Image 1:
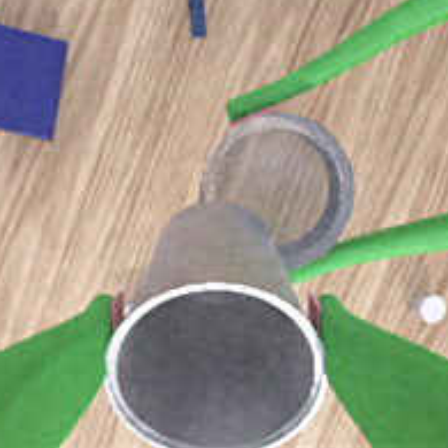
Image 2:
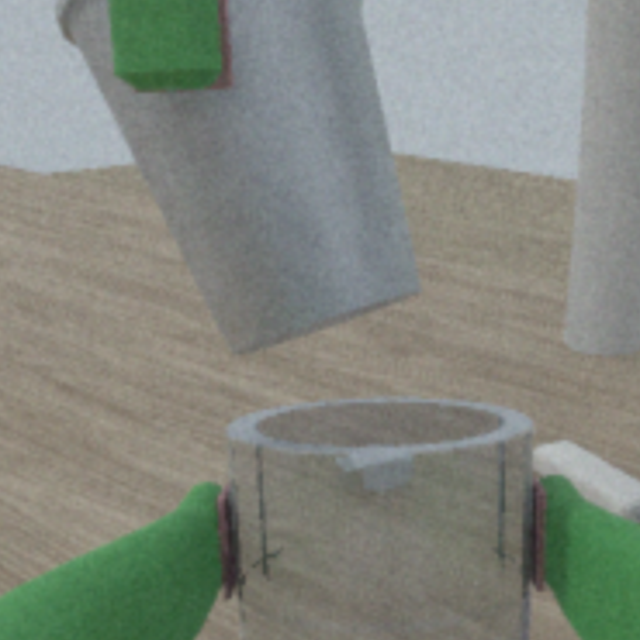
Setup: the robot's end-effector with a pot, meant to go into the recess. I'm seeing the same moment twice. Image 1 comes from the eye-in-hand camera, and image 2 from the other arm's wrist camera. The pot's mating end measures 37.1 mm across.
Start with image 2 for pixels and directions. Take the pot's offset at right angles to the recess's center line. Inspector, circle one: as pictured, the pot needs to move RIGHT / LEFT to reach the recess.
Right

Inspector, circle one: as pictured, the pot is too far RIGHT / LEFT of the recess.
Left

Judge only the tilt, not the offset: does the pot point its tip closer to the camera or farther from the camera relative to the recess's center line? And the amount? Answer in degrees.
closer, 7°

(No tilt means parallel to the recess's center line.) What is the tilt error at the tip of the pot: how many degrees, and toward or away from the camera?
7° toward the camera

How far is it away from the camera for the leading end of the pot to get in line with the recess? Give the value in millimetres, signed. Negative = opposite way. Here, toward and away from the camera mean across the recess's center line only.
-25.4

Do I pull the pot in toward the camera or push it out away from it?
Pull it in toward the camera, 25.4 mm.

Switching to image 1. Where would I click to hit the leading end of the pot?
[215, 254]

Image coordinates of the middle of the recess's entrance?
[277, 194]

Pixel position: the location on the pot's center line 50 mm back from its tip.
[216, 348]

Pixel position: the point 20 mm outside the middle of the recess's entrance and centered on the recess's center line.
[283, 199]

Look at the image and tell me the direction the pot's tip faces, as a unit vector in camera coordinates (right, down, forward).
[-0.02, -0.57, 0.82]

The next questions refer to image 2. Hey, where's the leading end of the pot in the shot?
[327, 323]

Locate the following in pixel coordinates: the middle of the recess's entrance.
[380, 421]

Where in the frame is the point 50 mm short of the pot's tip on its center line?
[232, 52]

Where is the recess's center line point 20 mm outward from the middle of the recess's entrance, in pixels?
[377, 299]

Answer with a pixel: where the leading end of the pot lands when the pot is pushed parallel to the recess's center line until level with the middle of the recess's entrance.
[330, 398]

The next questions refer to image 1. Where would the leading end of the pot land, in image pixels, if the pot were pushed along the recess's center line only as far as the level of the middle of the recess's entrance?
[215, 248]

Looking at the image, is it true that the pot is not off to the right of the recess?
Yes

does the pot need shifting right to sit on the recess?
yes
